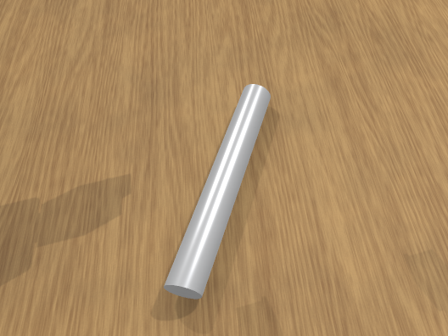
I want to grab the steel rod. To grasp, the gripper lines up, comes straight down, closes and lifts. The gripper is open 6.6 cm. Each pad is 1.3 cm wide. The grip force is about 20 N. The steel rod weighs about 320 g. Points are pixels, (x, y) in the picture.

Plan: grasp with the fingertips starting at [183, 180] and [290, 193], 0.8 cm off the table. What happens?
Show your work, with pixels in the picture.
Way in: clear.
The fingers overlap it by 1.1 cm from their tips.
Width at the pads: 1.9 cm
Once gripped, the pads press on it head-on.
Weight: about 320 g
Center of mass: [226, 176], 0.5 cm horizontally from the middle of where it's gripped
The pads can hold that.
Answer: It's held firmly, and lifts cleanly.
